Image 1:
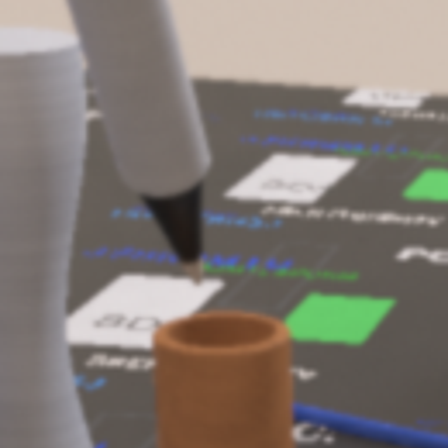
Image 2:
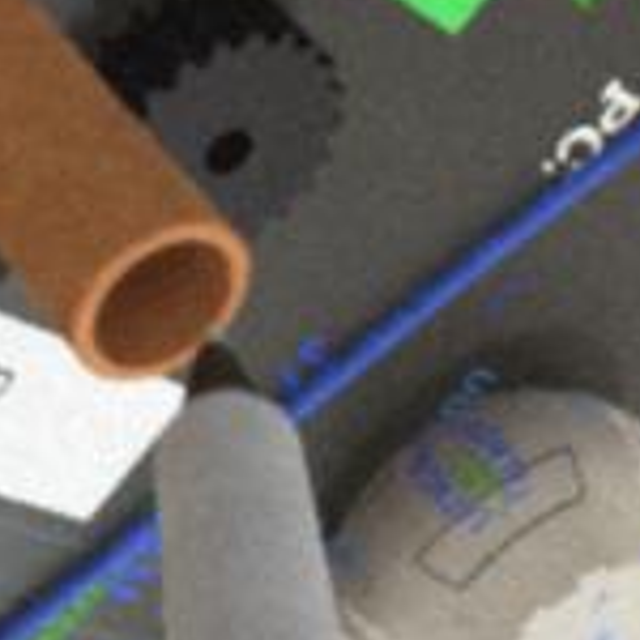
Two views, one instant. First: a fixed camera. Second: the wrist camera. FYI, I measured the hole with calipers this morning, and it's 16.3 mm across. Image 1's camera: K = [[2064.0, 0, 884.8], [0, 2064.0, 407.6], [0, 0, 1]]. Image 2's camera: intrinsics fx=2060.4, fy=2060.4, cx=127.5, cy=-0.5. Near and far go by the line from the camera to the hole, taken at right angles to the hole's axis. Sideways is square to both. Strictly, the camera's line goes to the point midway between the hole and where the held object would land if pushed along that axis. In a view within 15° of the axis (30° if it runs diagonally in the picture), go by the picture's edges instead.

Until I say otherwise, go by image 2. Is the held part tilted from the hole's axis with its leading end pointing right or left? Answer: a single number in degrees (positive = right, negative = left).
12
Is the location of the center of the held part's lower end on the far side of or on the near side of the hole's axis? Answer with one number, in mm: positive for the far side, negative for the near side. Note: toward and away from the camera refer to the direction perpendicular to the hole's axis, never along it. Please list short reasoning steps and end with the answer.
Image 2: leading end at [210, 330], hole at [163, 305]
Image 1: leading end at [198, 283], hole at [221, 331]
Let g be the gap along the axis, d the offset away from image 2's camera, and s the offset to the right in image 2
s ≈ 2.0 mm
In image 2 it looks 4.7 mm out along the axis: 0.78 g + 0.62 d = 4.7
In image 1 it looks -3.2 mm across the axis (right is positive): 0.58 d - 0.81 s = -3.2
Solving: g = 8.2 mm, d = -2.7 mm
Answer: -2.7
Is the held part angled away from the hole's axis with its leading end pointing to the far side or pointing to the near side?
far side
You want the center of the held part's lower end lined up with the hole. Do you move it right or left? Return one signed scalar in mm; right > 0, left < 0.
-2.0
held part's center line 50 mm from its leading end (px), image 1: [131, 46]
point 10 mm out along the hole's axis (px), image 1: [219, 269]
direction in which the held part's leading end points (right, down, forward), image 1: [-0.09, 0.58, 0.81]
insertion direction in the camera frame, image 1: [-0.07, 0.94, 0.34]
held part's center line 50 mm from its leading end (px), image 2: [248, 601]
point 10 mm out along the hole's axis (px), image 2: [214, 368]
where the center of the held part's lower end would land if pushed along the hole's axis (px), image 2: [169, 279]
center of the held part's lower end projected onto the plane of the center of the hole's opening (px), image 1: [200, 333]
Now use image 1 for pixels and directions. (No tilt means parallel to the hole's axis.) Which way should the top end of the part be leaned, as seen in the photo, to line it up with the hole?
Right
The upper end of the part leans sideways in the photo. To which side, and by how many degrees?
Left, 8°
